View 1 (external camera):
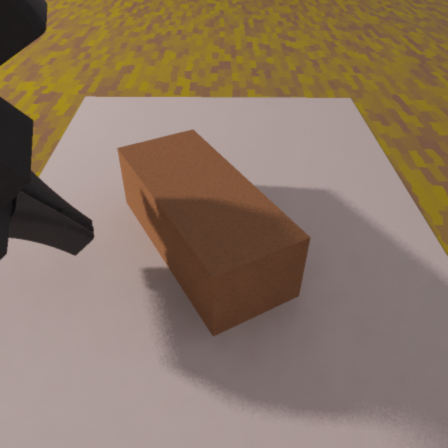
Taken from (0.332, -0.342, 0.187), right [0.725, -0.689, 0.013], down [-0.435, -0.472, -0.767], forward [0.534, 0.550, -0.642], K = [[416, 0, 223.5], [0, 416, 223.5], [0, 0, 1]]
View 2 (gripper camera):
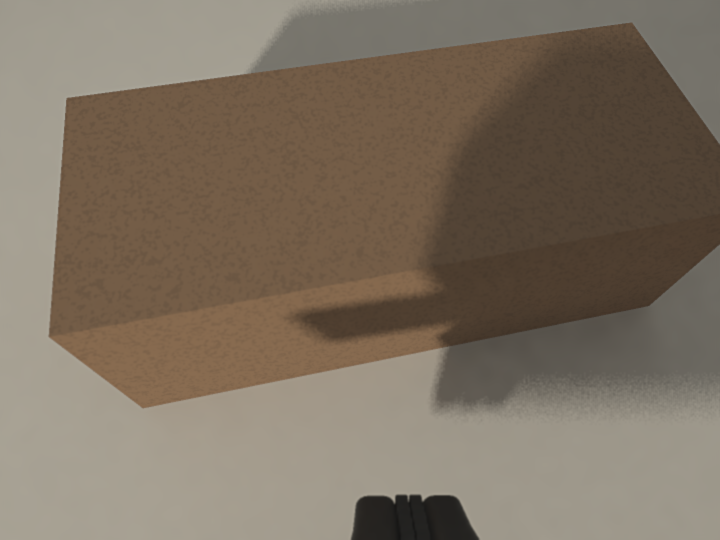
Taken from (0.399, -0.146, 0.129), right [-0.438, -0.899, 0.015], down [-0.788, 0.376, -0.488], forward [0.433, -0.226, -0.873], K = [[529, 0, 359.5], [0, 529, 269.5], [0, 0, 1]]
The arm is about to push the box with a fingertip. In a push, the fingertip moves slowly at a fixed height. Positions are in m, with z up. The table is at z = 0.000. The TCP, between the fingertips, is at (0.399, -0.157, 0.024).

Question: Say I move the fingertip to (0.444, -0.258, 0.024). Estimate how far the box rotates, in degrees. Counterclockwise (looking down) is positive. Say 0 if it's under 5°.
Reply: 21

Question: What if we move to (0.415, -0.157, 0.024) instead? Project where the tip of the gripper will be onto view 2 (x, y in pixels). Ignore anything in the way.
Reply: (366, 450)

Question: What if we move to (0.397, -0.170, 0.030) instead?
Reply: (480, 512)
